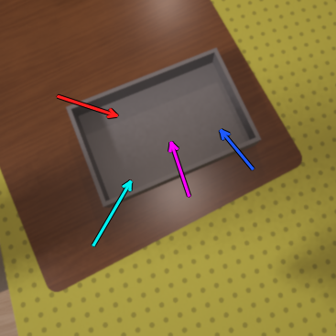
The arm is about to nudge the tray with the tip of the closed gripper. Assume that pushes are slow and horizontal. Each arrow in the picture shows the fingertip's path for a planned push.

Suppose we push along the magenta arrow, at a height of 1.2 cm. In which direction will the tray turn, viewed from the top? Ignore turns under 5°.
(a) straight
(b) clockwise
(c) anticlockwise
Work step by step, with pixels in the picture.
The push goes from [189, 195] to [171, 143].
In the picture, it goes mostly up.
The center of mass is at [163, 128].
The push's line passes through the center of mass.
Pushing up, through the center of mass, slides it with almost no turn.
Answer: a
